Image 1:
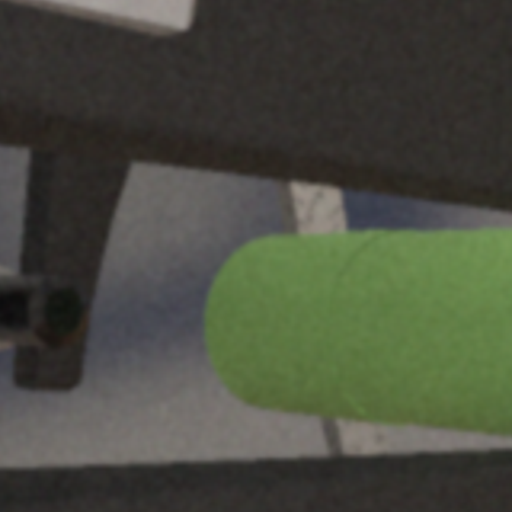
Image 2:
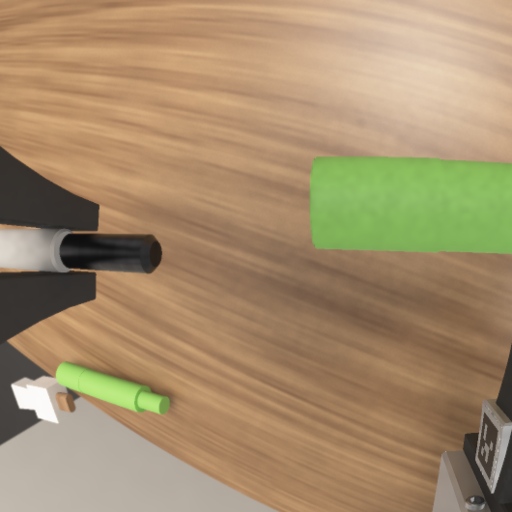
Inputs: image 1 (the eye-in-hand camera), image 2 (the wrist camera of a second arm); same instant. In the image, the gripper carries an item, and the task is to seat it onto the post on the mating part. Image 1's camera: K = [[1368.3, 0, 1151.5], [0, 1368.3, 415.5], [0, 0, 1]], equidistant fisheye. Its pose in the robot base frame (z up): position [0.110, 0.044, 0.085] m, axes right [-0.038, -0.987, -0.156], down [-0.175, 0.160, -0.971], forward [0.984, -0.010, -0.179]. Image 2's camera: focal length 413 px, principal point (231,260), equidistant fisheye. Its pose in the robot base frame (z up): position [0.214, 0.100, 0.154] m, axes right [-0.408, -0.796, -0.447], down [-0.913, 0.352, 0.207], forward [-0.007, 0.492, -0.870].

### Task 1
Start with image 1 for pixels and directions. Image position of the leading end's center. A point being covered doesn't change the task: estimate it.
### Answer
(275,323)
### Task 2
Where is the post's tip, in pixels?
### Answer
(64,311)
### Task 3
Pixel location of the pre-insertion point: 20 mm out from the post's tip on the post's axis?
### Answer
(140,314)
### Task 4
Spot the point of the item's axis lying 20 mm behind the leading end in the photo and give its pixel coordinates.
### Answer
(399,328)
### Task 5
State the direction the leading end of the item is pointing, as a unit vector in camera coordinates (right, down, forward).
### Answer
[-0.93, -0.07, 0.37]
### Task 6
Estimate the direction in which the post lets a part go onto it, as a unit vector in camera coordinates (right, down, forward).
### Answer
[-0.92, -0.07, 0.38]
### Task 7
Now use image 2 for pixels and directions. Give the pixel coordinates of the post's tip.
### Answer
(156,254)
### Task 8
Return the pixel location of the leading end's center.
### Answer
(315,202)
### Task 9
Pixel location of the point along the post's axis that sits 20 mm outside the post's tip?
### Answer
(258,258)
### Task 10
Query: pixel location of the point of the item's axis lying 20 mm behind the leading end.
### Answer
(433,205)
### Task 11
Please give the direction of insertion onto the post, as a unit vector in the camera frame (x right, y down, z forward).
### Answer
[-0.95, -0.04, 0.31]
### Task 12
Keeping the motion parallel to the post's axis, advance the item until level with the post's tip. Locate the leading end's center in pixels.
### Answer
(158,203)
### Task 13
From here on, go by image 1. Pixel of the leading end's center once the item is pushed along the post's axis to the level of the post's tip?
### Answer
(143,316)
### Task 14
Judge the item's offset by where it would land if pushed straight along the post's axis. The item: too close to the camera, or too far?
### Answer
Too far
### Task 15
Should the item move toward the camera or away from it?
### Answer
toward
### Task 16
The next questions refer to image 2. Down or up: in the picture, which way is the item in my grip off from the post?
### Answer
up
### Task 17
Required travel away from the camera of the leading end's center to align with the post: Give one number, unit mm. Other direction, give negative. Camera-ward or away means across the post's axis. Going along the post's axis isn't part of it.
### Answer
-0.9
